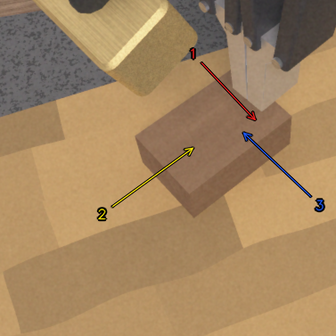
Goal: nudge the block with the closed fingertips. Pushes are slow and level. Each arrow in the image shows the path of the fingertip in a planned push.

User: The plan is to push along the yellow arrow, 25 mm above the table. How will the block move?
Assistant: It slides along with almost no turn.
